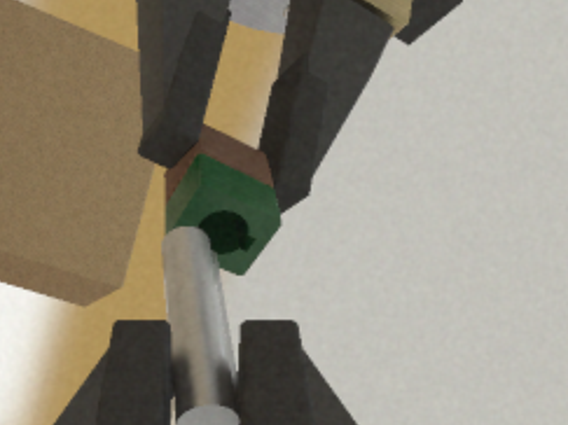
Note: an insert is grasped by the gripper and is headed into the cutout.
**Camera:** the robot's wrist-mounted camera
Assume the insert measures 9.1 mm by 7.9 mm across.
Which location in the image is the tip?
(185, 245)
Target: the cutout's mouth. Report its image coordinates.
(222, 232)
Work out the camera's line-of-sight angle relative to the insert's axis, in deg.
39°
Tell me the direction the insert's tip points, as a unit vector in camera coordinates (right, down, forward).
[-0.08, -0.71, 0.70]
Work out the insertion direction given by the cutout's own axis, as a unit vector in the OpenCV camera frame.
[-0.03, -0.67, 0.74]
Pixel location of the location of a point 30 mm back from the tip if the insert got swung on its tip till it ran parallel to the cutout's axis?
(191, 383)
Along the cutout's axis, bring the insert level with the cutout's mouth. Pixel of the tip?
(184, 224)
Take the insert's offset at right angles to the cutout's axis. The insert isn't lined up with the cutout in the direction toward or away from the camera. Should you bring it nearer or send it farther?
Farther
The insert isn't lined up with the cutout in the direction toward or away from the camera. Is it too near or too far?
Too near
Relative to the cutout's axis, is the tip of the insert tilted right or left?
Left
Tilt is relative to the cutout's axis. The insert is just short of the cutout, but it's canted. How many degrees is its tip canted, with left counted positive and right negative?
+3°
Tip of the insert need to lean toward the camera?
No
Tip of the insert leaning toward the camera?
Yes
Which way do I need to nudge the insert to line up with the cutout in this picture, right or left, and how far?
Right, 6 mm
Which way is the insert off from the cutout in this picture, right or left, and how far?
Left, 6 mm
